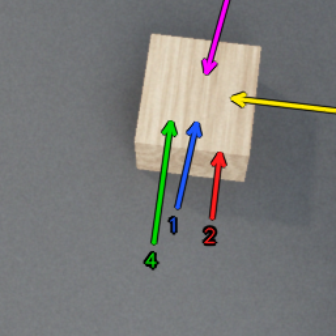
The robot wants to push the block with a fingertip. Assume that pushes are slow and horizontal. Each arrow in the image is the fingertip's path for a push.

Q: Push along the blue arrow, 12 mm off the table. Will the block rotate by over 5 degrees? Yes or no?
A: No
